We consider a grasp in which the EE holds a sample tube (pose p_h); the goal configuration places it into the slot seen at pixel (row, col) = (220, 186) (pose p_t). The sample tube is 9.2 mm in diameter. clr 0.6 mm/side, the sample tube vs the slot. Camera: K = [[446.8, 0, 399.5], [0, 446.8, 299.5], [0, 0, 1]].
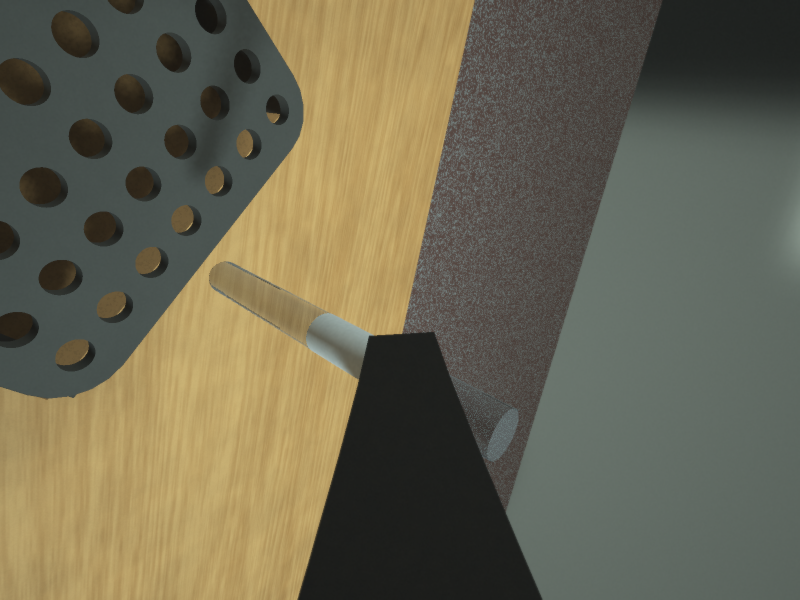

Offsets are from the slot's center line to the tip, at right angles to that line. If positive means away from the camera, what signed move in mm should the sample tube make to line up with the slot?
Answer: +3 mm
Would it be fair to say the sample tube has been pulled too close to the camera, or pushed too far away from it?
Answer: pulled
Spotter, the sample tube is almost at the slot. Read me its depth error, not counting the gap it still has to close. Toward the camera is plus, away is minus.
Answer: +3 mm
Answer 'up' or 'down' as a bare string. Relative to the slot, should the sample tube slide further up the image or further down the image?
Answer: up
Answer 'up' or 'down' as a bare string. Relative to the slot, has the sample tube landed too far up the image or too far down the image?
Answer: down
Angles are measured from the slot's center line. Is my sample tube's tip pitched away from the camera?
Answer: Yes.
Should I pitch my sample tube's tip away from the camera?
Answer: No.
